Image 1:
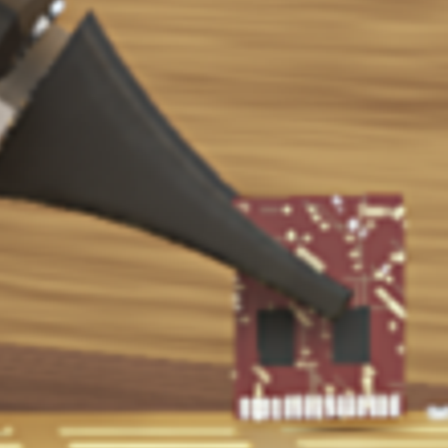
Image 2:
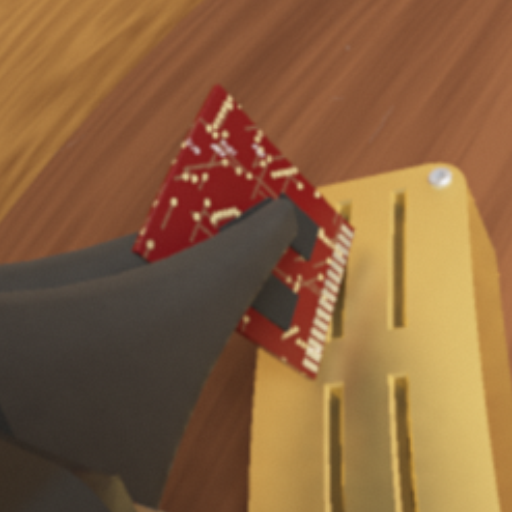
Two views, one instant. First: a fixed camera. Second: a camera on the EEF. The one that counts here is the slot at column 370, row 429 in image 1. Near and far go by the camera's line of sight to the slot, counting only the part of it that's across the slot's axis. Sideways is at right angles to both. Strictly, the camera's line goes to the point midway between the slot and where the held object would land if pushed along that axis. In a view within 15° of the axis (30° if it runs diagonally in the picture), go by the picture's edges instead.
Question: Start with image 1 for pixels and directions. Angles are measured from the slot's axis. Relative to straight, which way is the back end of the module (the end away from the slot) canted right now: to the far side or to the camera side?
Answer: Far side
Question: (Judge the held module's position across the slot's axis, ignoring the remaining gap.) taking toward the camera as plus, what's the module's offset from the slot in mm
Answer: +2.9 mm
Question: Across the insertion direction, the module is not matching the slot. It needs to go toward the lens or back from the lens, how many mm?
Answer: Back from the lens, 2.9 mm.
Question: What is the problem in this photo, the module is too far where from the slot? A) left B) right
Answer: A
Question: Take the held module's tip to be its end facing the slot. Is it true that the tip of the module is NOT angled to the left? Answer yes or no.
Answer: yes
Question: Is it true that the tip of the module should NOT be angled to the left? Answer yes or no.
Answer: no
